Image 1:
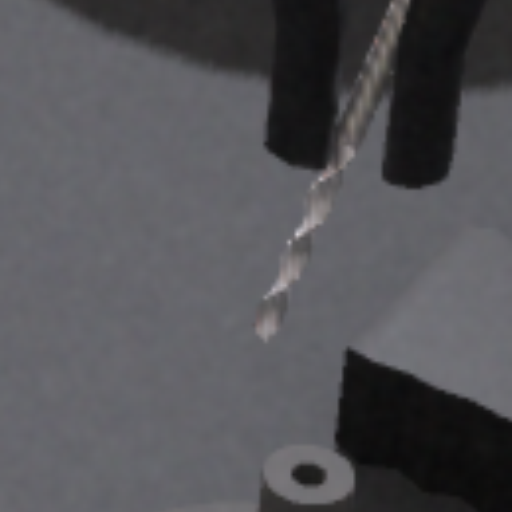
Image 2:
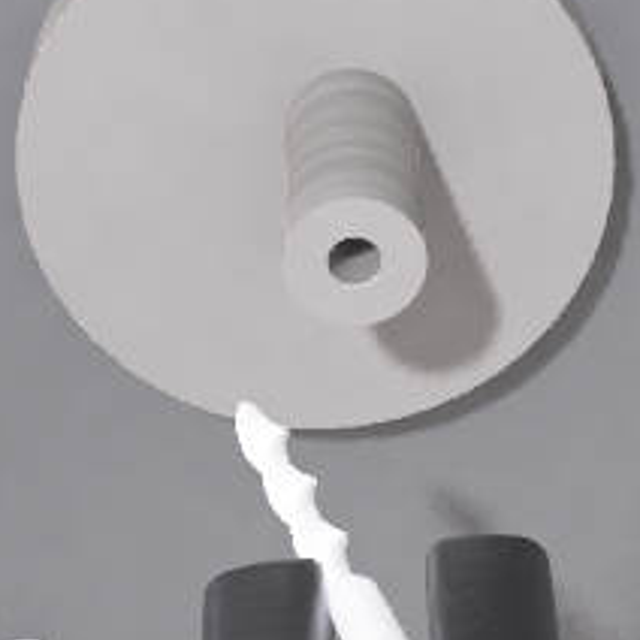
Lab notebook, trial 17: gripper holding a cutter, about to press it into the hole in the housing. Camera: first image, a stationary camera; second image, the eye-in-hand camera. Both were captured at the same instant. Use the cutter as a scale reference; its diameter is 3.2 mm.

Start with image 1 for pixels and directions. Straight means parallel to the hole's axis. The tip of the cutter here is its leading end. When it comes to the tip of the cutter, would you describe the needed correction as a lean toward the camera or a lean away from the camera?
Away

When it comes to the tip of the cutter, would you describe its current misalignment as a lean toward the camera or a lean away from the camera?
Toward

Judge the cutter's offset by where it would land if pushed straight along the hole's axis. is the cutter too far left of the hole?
yes

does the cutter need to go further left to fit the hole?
no

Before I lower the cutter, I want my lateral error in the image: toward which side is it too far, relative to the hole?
The left.

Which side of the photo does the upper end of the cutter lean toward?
The right.
